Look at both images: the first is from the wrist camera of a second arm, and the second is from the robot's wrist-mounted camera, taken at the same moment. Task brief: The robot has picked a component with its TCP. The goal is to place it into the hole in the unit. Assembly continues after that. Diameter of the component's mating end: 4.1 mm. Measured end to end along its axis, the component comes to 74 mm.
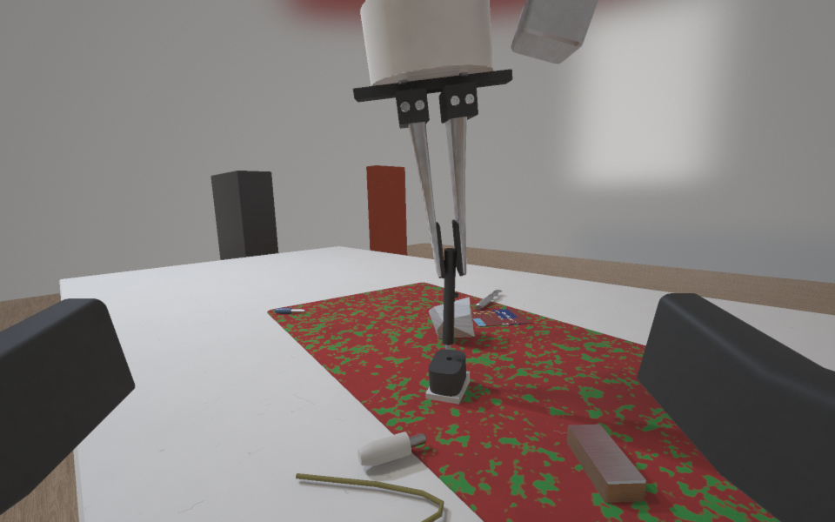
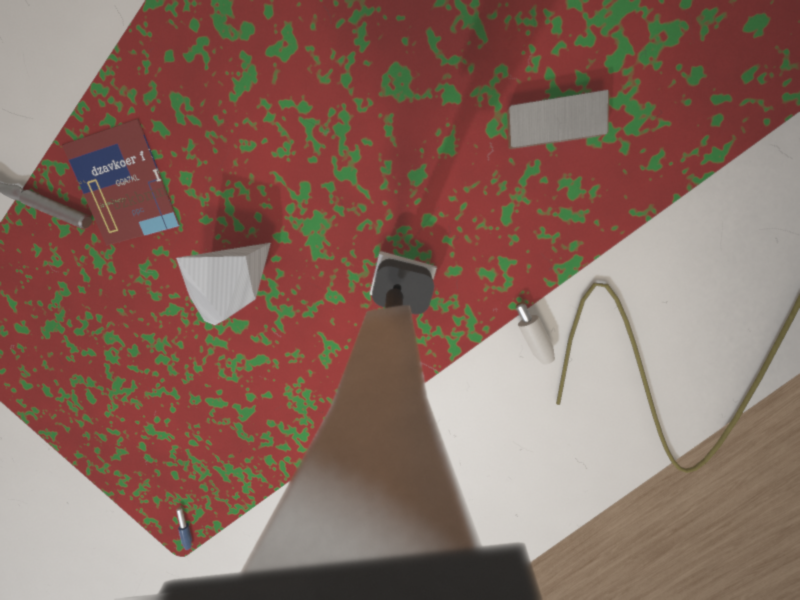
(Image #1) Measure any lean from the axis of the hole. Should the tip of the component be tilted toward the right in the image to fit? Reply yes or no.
yes
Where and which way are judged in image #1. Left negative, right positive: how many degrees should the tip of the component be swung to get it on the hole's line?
4°
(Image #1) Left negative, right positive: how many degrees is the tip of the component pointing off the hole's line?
-4°
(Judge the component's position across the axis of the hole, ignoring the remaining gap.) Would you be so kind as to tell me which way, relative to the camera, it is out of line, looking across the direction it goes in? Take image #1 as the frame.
Away from the camera
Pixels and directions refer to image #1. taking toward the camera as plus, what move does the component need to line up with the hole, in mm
+1.3 mm
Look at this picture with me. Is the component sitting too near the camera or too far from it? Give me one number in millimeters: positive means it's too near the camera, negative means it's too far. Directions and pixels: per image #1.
-1.3 mm
